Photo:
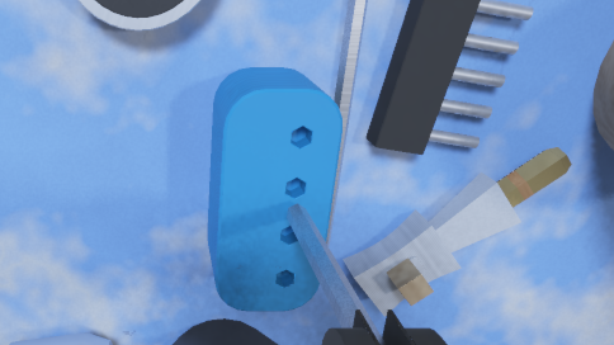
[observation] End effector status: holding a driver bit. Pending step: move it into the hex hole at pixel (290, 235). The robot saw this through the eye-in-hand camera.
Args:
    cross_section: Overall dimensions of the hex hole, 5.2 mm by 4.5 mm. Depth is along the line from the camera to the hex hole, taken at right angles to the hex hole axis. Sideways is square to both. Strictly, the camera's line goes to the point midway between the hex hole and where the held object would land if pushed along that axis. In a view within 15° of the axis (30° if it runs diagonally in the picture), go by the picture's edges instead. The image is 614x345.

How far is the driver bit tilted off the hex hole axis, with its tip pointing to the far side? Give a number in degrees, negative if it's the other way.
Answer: 0
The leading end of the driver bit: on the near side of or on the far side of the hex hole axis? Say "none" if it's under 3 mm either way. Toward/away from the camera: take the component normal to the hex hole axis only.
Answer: near side
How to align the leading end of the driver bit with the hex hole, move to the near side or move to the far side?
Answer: far side
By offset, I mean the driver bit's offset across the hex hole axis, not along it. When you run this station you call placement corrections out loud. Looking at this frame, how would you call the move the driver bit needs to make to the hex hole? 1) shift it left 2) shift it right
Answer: 1
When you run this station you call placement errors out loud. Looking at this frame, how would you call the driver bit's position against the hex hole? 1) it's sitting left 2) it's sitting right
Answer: 2
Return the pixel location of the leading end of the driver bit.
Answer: (295, 212)
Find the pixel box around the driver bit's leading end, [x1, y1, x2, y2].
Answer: [286, 203, 305, 221]
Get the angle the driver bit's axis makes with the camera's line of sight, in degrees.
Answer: 25
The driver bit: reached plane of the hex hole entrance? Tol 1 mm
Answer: no
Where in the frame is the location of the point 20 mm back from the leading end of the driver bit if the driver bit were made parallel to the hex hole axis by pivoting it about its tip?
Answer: (315, 248)
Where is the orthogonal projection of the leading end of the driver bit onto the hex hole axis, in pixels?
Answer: (292, 239)
